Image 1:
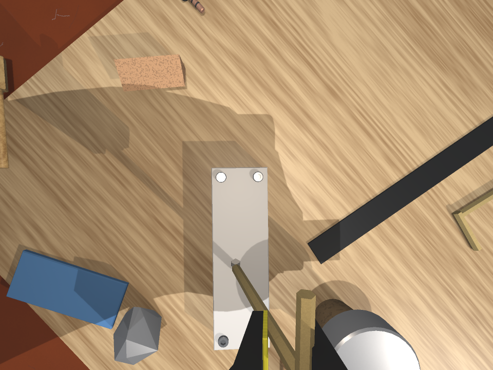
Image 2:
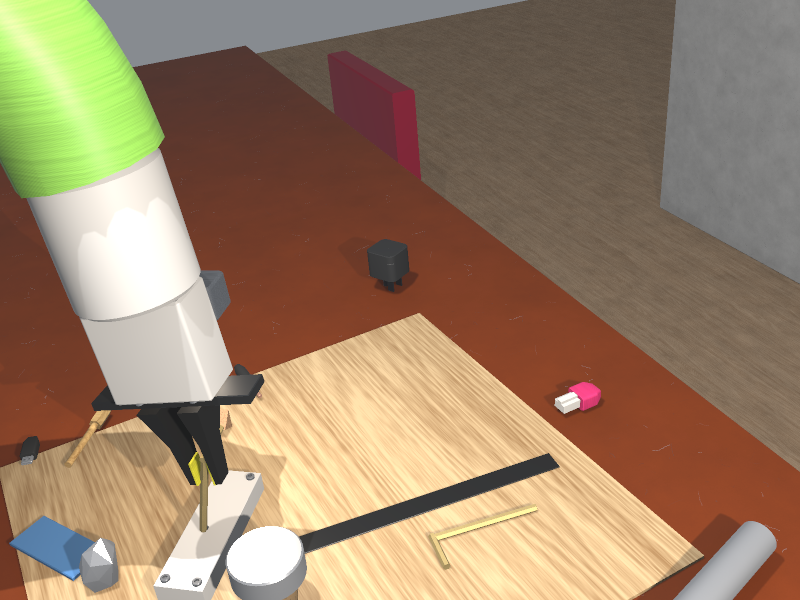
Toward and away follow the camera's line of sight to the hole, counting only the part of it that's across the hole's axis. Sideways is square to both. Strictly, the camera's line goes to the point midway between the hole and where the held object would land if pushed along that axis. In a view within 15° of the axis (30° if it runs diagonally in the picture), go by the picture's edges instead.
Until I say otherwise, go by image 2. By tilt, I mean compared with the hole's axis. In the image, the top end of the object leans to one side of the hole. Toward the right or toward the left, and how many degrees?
Toward the right, 9°
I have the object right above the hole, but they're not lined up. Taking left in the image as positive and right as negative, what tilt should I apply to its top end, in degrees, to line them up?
9°
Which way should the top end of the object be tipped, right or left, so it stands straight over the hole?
It should be tipped left.
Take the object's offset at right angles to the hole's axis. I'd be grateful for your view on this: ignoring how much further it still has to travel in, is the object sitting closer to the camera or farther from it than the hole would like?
closer
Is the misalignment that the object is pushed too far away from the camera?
No
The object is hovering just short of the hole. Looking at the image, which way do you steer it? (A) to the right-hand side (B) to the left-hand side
A
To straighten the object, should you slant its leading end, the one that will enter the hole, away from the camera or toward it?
toward
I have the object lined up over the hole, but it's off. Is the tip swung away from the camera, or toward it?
Away from the camera.
